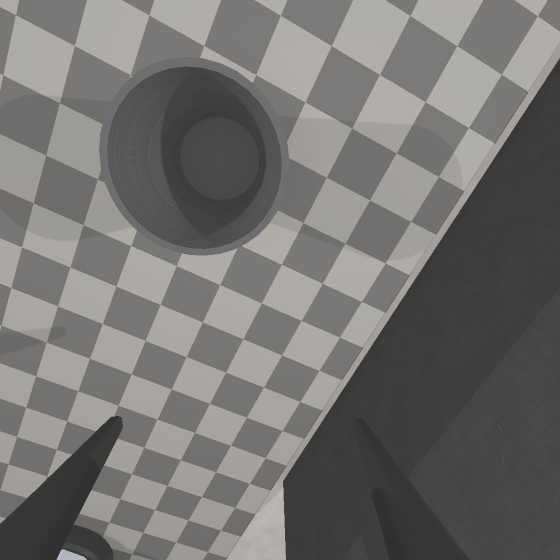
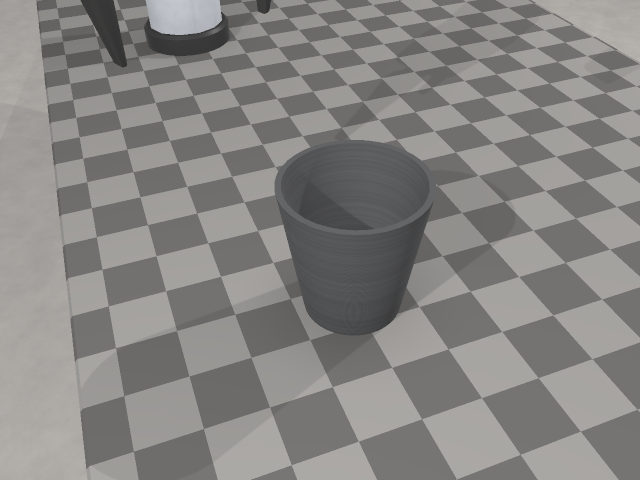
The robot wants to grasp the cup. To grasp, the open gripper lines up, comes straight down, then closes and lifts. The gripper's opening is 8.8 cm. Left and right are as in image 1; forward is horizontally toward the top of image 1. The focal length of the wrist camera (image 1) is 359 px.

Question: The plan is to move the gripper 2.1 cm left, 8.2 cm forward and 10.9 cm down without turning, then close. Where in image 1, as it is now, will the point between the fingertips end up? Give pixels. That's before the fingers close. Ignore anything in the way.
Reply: (213, 179)

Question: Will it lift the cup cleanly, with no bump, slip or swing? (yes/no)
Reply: yes
